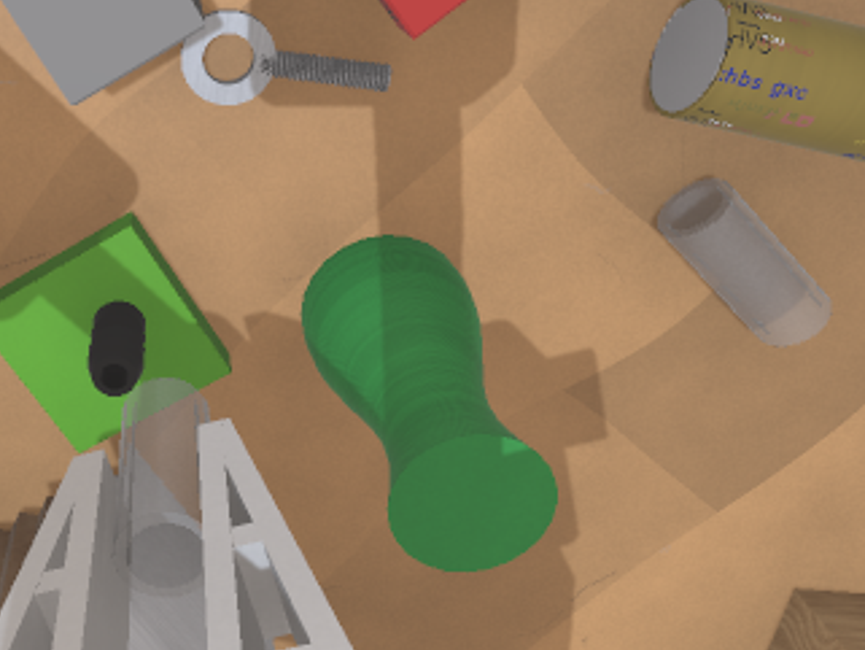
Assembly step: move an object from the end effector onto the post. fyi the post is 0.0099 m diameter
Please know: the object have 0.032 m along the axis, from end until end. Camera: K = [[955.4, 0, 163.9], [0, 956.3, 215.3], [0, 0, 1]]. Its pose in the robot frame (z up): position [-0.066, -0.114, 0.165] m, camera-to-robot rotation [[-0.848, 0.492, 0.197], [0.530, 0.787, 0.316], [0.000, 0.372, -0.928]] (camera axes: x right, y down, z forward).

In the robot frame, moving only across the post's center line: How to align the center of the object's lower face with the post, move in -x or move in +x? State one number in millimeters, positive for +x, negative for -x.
7.3

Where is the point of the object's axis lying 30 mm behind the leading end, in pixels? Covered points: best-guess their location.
[166, 546]

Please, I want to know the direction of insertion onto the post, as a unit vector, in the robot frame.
[0.00, 0.00, -1.00]

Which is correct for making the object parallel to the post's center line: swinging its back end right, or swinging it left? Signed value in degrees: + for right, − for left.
0

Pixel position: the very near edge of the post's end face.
[115, 356]

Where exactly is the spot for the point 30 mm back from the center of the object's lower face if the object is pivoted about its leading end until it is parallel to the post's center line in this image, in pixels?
[166, 546]

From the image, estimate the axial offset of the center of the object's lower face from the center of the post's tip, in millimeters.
11.1 mm

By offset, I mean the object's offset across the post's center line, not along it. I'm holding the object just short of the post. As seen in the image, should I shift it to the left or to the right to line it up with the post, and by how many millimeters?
To the left, 8.6 mm

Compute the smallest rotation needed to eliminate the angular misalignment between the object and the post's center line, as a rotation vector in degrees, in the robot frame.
[0, 0, 0]

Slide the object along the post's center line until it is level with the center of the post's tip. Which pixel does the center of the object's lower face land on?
[165, 376]

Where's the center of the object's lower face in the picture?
[165, 414]

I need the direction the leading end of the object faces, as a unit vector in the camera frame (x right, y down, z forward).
[0.00, -0.37, 0.93]

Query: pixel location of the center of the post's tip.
[114, 376]
